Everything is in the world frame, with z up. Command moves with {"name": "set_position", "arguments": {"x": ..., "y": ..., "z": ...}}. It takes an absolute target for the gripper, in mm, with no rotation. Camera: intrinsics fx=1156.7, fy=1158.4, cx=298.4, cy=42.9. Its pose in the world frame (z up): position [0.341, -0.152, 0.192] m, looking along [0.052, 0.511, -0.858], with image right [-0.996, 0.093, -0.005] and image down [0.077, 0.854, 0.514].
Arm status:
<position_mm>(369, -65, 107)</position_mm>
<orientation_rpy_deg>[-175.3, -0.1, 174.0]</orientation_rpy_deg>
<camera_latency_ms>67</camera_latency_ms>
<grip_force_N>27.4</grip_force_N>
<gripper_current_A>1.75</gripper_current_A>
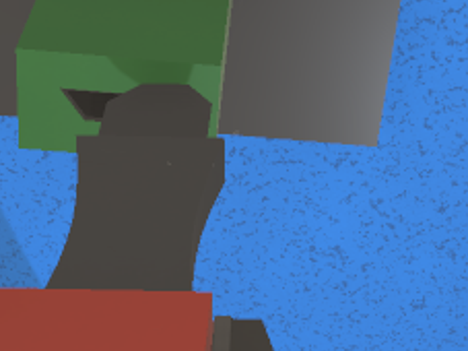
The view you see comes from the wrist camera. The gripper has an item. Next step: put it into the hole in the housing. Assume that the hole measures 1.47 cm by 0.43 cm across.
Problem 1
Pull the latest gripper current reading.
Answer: 1.75 A
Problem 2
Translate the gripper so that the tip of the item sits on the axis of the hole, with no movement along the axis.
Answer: {"name": "set_position", "arguments": {"x": 376, "y": -62, "z": 107}}
